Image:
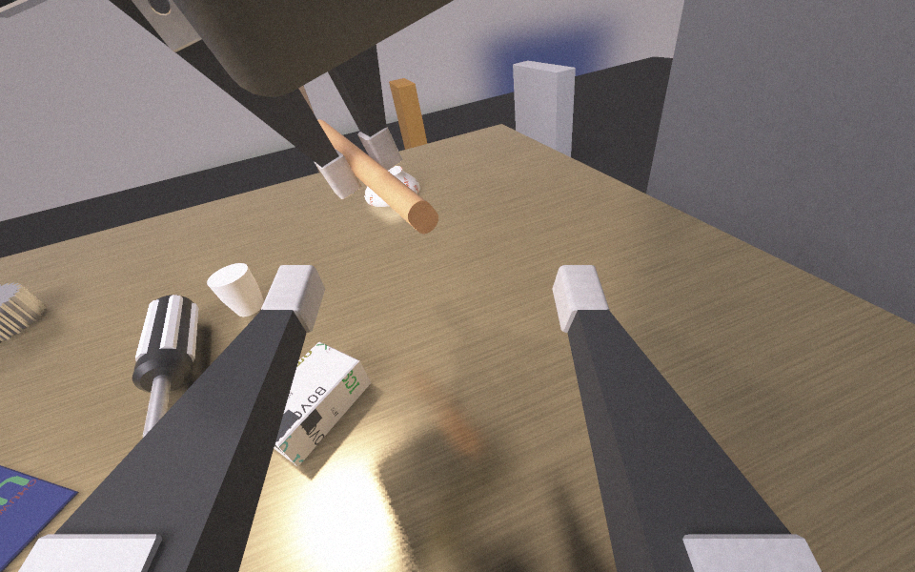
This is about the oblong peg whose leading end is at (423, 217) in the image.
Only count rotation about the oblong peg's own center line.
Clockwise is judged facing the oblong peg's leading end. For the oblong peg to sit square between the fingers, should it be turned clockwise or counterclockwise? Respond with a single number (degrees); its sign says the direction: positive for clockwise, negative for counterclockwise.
+15.0
